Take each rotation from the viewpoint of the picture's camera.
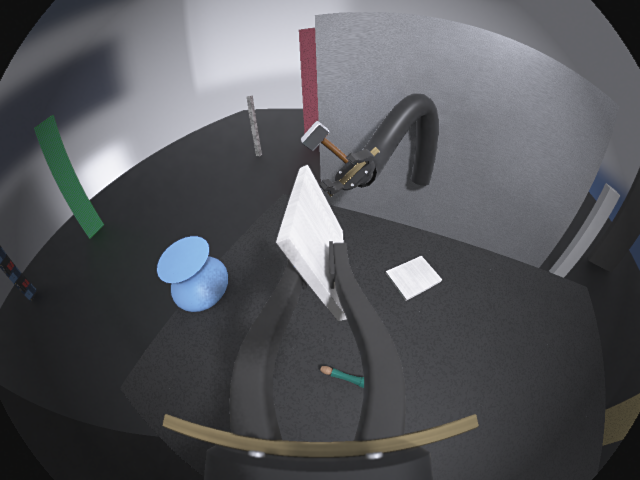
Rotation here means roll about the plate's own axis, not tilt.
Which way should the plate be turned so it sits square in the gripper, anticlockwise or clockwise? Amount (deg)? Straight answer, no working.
24 degrees clockwise
